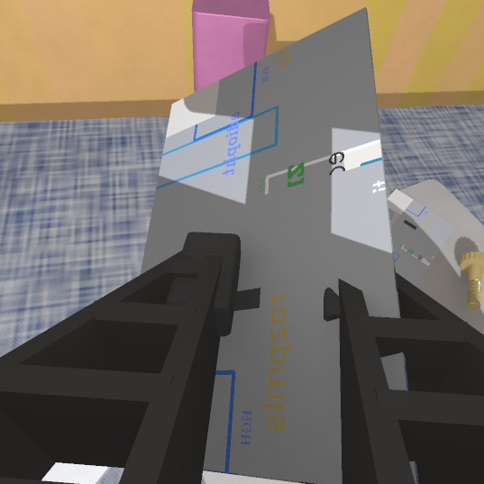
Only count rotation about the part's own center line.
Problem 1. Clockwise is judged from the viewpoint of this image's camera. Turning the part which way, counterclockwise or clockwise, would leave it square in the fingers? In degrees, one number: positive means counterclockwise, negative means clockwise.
-30
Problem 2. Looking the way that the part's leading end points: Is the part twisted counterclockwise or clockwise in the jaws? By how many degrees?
counterclockwise, 30°
